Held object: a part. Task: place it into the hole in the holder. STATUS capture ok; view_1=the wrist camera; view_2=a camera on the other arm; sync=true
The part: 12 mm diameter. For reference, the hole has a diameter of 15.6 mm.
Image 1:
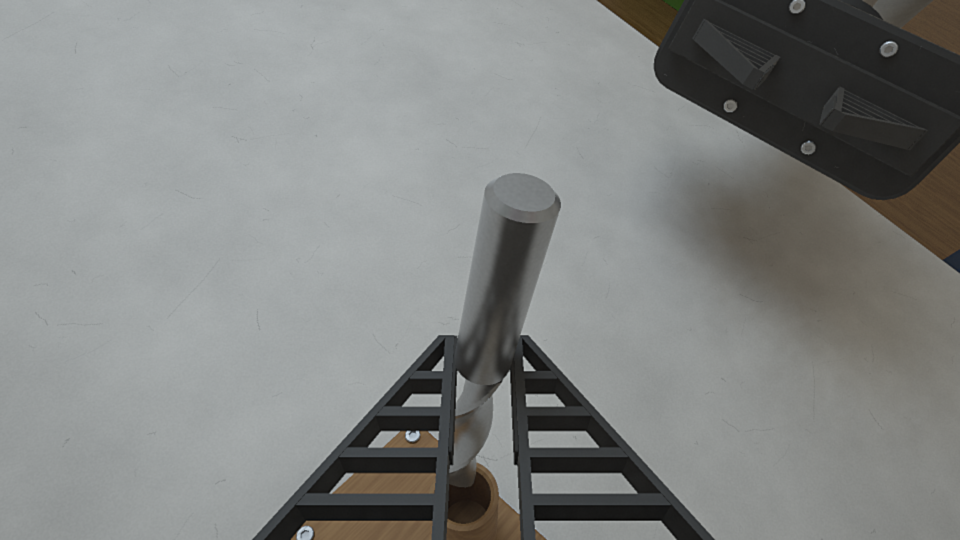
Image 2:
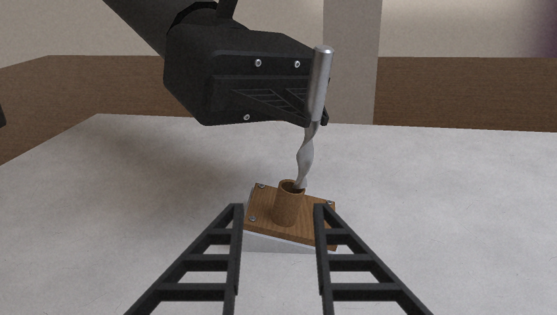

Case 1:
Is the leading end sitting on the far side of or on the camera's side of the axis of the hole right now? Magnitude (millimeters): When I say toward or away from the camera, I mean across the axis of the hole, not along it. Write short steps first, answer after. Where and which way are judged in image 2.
Image 2: leading end at (299, 186), hole at (292, 186)
Image 1: leading end at (453, 475), hole at (463, 494)
Let g be the gap along the axis, d the offset away from image 2's camera, and s the offset to the right in image 2
s ≈ 5.1 mm
In image 2 it looks 1.7 mm out along the axis: 0.85 g + 0.52 d - 0.01 s = 1.7
In image 1 it looks -2.5 mm across the axis (right is positive): -0.8 d - 0.6 s = -2.5
Solving: g = 2.5 mm, d = -0.7 mm
Answer: 0.7 mm to the camera's side
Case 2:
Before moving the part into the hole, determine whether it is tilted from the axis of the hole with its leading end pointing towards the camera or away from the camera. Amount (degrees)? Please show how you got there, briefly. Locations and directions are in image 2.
Leading end at (299, 186)
50 mm back along its center line: (310, 125)
If it were straight, that would be at (318, 123)
The difference has a component of 3.3 px towards the camera
At about 0.56 px/mm, that's 3.3 / 0.56 = 5.9 mm
Its tail end leans asin(5.9 / 50) = 7° that way, so its leading end points away from the camera
Answer: 7° away
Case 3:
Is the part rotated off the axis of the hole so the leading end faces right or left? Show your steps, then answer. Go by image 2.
Leading end at (299, 186)
50 mm back along its center line: (310, 125)
If it were straight, that would be at (318, 123)
The difference has a component of 6.7 px left
At about 1.54 px/mm, that's 6.7 / 1.54 = 4.4 mm
Its tail end leans asin(4.4 / 50) = 5° that way, so its leading end points right
Answer: Right
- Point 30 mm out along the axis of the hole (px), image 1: (460, 445)
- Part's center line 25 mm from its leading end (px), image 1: (464, 433)
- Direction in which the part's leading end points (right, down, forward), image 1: [-0.15, 0.70, 0.70]
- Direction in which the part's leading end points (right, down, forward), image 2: [-0.11, 0.83, 0.55]
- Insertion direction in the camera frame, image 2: [-0.21, 0.86, 0.46]
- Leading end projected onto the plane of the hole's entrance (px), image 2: (298, 189)
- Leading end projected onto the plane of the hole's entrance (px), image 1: (454, 479)
